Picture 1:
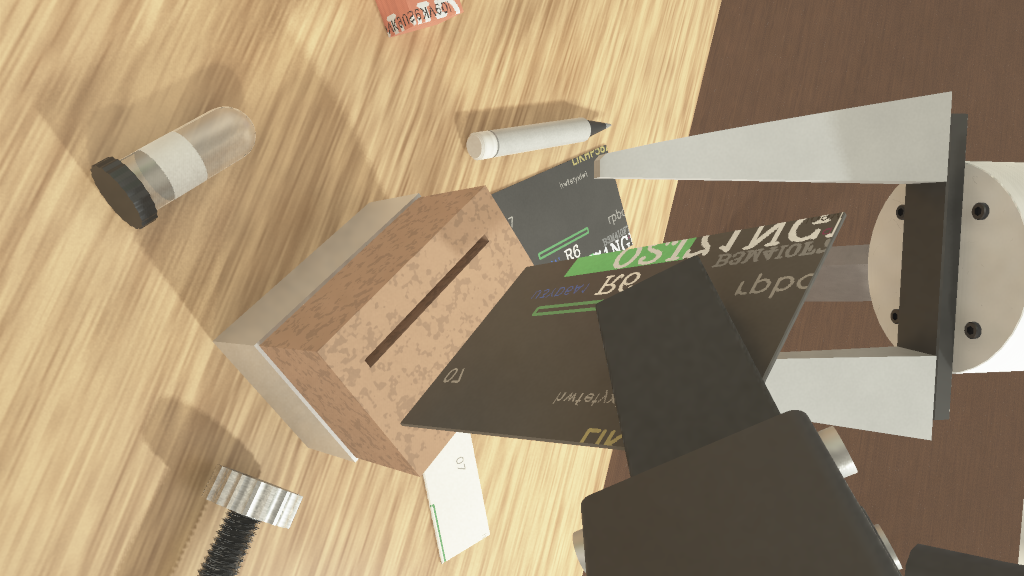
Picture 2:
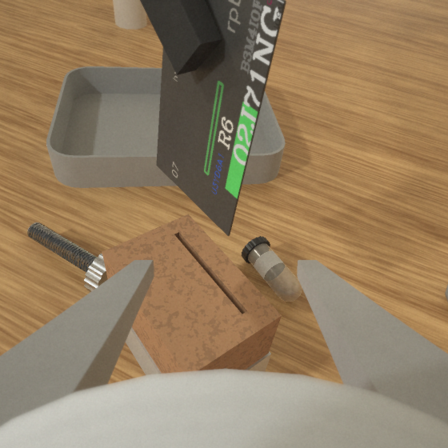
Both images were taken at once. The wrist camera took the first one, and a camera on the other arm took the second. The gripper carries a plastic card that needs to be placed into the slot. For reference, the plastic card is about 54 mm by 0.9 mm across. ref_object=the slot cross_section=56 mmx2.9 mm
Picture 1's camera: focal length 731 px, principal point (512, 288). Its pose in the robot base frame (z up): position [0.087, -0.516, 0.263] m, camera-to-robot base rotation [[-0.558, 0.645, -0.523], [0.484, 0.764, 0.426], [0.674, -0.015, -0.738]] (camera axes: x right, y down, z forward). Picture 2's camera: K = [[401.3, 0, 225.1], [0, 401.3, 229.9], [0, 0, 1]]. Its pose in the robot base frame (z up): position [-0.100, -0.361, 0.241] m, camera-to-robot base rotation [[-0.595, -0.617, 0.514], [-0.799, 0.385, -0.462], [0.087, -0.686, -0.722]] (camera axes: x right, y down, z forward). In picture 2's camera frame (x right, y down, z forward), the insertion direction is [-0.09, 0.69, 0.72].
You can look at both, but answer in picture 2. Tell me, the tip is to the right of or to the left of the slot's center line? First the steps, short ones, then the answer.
Tip at (190, 198), slot at (208, 269)
Gap along the axis ≈ 32.7 mm
Pushed straight in, it lands at (188, 247)
Its miss has a component of 20.8 px left
Scale that way ≈ 2.07 px/mm
Offset = 20.8 / 2.07 = 10.0 mm
Answer: left
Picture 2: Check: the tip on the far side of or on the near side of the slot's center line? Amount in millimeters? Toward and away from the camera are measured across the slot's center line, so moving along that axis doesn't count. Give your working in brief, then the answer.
Picture 2: tip at (190, 198), slot at (208, 269)
Picture 1: tip at (468, 340), slot at (431, 296)
Let g be the gap along the axis, d the offset away from picture 2's camera, and s the offset to the right in picture 2
s ≈ -10.0 mm
In picture 2 it looks 30.4 mm out along the axis: 0.61 g + 0.79 d + 0.03 s = 30.4
In picture 1 it looks 9.0 mm out along the axis: 0.59 g - 0.81 d - 0.05 s = 9.0
Solving: g = 32.9 mm, d = 13.5 mm
Answer: far side, 13.5 mm
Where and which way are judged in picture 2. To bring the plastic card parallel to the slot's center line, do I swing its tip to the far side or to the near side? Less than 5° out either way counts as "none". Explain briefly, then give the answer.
If it were straight, the plastic card would be seen about 48° from end-on
It's seen about 51° from end-on
Its rear end leans 51 - 48 = 3° to the far side, so its tip points to the near side
Answer: none
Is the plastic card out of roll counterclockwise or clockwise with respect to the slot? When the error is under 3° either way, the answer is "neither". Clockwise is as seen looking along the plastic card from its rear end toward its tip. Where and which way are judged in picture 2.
neither
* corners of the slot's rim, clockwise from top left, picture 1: (484, 233), (489, 241), (370, 368), (364, 360)
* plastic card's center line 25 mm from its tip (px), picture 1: (535, 336)
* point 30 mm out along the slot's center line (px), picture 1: (499, 295)
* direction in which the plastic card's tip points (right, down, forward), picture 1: [-0.63, 0.09, 0.77]
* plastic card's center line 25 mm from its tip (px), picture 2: (196, 149)
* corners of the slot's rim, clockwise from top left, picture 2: (174, 234), (179, 232), (247, 311), (242, 314)
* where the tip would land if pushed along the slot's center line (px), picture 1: (394, 335)
